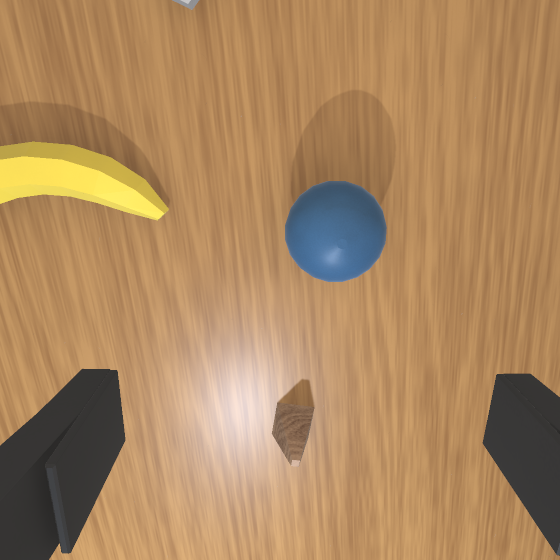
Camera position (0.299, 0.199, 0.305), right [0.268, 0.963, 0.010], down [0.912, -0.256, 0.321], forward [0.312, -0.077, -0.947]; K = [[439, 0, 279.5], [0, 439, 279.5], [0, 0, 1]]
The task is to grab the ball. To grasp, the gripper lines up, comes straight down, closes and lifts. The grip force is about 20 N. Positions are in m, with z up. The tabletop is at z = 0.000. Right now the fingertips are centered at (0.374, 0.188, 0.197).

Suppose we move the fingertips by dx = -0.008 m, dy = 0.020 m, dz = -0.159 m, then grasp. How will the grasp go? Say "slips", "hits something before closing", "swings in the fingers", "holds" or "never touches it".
holds

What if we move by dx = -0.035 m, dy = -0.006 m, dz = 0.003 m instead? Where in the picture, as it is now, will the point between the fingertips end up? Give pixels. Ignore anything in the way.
(249, 306)

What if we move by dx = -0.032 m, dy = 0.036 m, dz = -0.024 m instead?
(387, 248)
